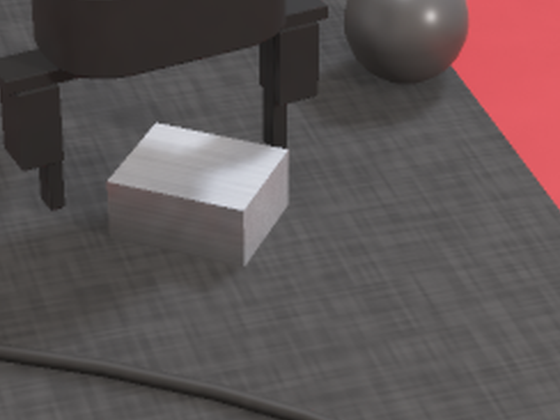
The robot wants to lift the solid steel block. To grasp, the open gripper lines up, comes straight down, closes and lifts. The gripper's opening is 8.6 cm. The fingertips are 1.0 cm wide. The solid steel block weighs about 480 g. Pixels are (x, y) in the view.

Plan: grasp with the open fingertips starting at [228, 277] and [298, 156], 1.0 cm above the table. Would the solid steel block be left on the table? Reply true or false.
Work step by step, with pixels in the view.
Way in: clear.
The fingers overlap it by 1.5 cm from their tips.
Width at the pads: 4.4 cm
Once gripped, the pads press on it head-on.
Weight: about 480 g
Center of mass: [199, 193], 2.6 cm horizontally from the middle of where it's gripped
The pads can hold that.
Answer: false
